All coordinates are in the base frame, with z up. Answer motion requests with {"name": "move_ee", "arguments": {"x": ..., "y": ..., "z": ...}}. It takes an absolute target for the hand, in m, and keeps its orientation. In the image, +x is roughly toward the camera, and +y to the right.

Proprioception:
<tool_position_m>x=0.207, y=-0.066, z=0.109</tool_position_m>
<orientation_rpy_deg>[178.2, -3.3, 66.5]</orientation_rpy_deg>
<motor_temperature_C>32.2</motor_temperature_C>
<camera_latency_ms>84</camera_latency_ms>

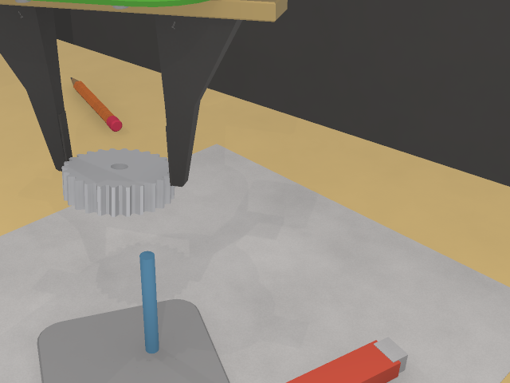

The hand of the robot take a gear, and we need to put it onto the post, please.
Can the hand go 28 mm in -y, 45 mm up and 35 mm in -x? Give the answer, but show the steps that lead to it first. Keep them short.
Now at x=0.207, y=-0.066, z=0.109
Move by x=-0.035, y=-0.028, z=0.045
x: 0.207 - 0.035 = 0.172
y: -0.066 - 0.028 = -0.094
z: 0.109 + 0.045 = 0.154
So: {"name": "move_ee", "arguments": {"x": 0.172, "y": -0.094, "z": 0.154}}
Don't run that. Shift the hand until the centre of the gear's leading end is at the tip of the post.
{"name": "move_ee", "arguments": {"x": 0.208, "y": -0.057, "z": 0.080}}
